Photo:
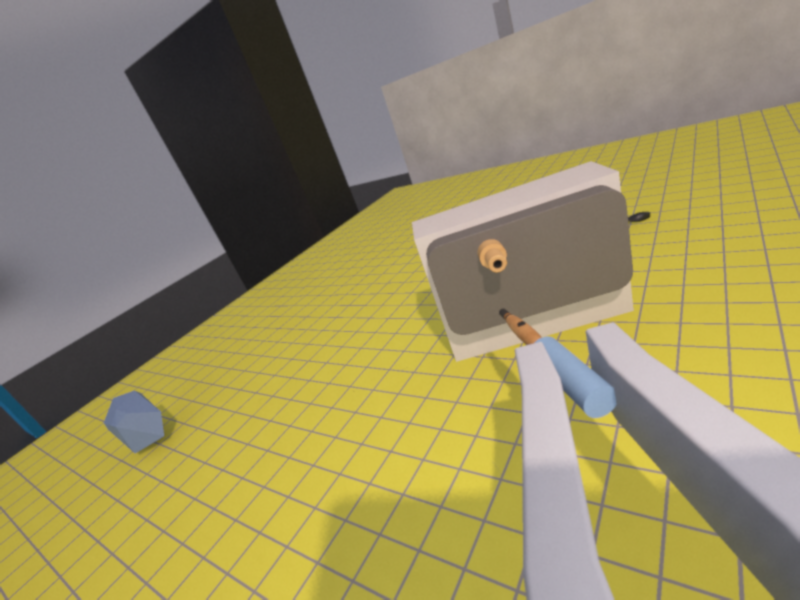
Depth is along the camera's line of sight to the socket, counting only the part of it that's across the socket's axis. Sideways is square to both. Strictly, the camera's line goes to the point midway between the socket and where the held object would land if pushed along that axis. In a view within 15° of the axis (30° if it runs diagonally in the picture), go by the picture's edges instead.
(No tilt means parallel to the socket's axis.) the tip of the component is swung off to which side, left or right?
left

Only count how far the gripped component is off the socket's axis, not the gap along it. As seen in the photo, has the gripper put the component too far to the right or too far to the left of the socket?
It has put it too far to the left.

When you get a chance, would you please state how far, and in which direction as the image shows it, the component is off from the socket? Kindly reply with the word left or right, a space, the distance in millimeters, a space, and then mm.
left 8 mm

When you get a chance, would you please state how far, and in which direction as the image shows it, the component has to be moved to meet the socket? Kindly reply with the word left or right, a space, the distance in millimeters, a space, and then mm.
right 8 mm

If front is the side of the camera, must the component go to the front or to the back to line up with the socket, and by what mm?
To the front, 16 mm.
